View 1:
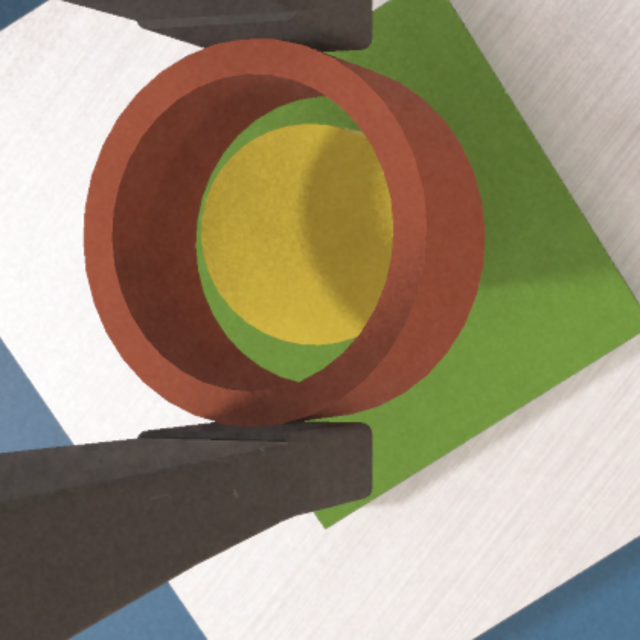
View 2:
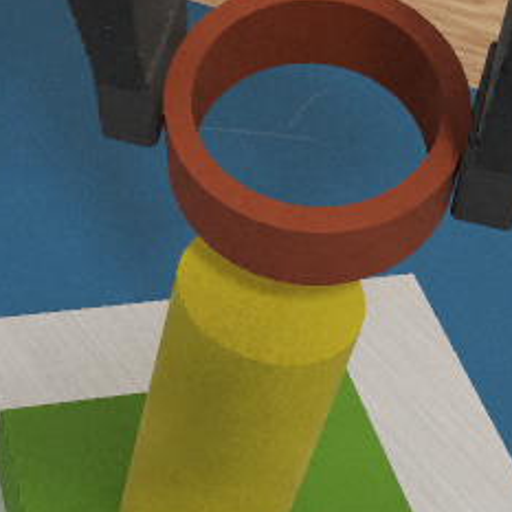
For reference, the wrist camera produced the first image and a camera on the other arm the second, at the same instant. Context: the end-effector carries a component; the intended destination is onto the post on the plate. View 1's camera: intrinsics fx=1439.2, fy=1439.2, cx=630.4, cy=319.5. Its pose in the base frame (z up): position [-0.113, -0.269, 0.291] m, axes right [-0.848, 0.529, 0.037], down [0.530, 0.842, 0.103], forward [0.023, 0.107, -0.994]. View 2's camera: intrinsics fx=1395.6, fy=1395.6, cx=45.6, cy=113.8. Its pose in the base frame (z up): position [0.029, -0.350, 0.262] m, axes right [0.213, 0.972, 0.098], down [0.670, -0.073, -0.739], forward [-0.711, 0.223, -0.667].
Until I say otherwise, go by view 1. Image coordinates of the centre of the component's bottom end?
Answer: [322, 240]
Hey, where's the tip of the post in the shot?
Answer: [312, 235]
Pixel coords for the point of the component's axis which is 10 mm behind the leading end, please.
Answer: [271, 235]
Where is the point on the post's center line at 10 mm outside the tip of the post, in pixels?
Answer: [296, 239]
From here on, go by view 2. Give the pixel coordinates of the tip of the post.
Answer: [271, 288]
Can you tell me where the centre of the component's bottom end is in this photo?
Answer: [309, 158]
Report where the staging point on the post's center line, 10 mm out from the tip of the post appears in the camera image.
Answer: [286, 238]
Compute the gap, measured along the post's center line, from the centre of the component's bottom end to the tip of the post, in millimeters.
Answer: 20.5 mm
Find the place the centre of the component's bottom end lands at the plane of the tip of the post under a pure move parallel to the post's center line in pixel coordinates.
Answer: [276, 264]
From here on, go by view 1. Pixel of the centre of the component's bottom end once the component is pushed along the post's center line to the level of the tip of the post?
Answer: [352, 232]
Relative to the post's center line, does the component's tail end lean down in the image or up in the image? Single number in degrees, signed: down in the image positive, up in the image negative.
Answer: -6
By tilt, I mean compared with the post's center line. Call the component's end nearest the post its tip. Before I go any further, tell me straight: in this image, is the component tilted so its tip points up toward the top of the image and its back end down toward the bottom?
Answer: No
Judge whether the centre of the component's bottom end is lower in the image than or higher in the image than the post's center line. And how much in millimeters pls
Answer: Higher, 0.3 mm
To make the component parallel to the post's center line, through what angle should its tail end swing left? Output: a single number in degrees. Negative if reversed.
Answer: -18
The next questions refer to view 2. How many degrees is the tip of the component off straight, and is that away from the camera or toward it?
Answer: 19°, away from the camera
